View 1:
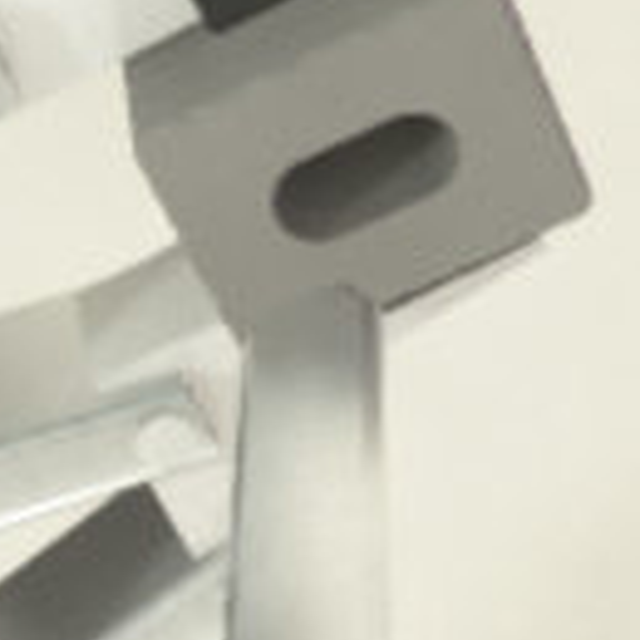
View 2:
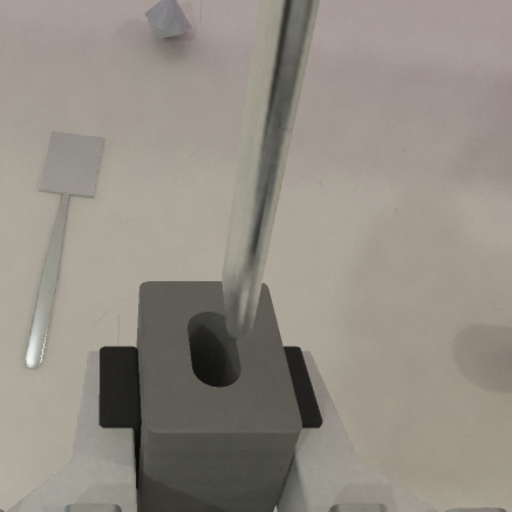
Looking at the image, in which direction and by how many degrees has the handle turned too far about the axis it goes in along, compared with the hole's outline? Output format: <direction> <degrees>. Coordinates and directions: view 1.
clockwise 3
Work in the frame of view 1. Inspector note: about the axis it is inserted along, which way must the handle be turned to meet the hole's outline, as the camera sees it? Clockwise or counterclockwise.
counterclockwise
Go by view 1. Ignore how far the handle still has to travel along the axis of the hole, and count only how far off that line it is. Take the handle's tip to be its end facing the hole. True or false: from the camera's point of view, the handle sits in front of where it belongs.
False
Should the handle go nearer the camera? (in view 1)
Yes
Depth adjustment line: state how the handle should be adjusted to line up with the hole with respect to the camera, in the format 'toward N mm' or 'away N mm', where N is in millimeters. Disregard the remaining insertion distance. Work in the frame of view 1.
toward 1.6 mm
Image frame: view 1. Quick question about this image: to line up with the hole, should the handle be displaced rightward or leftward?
It should be displaced rightward.
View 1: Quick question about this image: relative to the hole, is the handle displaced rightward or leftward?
It's displaced leftward.
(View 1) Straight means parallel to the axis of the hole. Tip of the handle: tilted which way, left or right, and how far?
7° to the right
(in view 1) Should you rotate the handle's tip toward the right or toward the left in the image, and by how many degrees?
Toward the left, 7°
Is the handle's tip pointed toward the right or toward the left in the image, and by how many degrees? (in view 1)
Toward the right, 7°
